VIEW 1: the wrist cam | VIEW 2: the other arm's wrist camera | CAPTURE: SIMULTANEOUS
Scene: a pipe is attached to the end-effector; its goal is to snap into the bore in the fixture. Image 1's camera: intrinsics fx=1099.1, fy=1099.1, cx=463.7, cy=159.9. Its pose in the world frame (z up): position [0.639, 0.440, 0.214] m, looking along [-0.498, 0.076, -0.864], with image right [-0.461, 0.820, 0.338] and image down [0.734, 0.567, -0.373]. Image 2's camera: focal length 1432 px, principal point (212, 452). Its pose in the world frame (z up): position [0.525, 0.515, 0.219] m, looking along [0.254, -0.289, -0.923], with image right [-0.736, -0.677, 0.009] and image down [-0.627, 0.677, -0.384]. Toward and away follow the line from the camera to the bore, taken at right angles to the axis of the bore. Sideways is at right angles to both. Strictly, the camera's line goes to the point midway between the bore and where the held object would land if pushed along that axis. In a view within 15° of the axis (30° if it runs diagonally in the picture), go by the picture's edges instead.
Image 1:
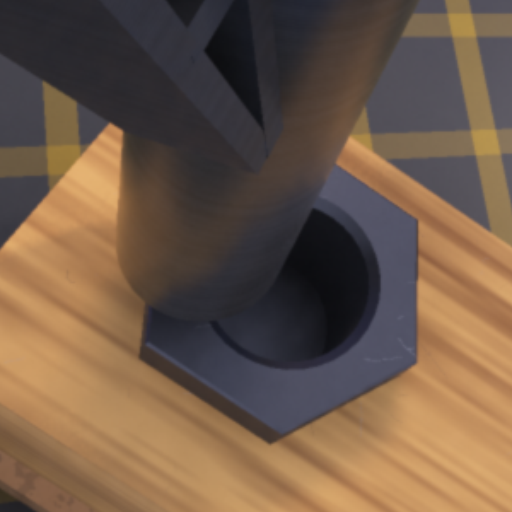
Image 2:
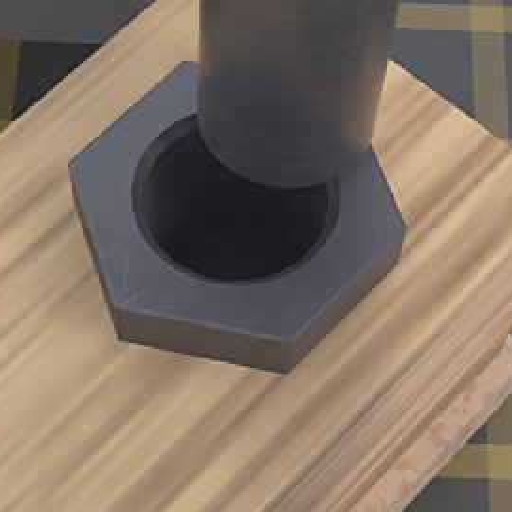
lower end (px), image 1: (202, 240)
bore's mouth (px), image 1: (291, 277)
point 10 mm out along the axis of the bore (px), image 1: (306, 255)
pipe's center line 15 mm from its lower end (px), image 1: (213, 202)
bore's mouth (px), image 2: (235, 193)
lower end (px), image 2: (286, 113)
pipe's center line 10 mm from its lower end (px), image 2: (292, 60)
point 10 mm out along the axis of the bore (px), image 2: (238, 145)
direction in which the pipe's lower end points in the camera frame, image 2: [-0.02, 0.42, 0.91]
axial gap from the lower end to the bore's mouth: 0.6 mm
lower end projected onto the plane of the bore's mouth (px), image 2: (286, 116)
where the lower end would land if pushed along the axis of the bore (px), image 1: (201, 242)
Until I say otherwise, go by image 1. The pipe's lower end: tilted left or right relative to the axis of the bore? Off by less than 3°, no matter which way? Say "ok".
ok
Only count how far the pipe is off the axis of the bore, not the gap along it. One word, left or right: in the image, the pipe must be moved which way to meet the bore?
right
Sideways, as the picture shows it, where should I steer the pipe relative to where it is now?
Further right
